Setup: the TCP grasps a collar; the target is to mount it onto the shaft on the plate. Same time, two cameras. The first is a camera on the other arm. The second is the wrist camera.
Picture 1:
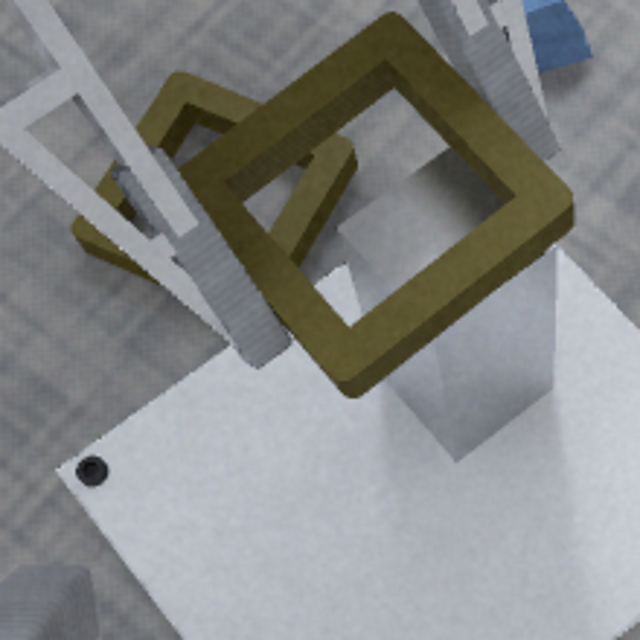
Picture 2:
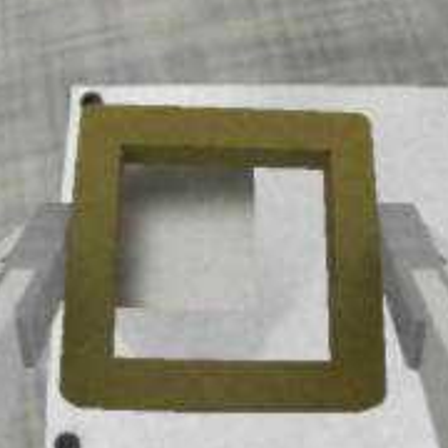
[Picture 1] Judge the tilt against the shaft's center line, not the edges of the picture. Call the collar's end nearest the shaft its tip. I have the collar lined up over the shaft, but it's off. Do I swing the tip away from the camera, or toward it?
Toward the camera.
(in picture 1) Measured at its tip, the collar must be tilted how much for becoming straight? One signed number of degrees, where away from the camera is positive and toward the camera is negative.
-2°
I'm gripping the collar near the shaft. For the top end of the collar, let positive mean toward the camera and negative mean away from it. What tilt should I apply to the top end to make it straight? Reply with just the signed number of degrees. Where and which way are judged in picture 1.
-2
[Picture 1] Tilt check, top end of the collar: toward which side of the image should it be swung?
Right
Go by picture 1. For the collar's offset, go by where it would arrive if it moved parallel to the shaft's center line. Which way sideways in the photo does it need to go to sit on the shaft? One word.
right
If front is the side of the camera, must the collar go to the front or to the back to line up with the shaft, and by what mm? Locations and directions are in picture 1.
To the front, 2.3 mm.
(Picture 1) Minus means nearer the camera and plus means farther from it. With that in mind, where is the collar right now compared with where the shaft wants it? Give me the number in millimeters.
+2.3 mm
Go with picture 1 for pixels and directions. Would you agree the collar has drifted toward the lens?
No
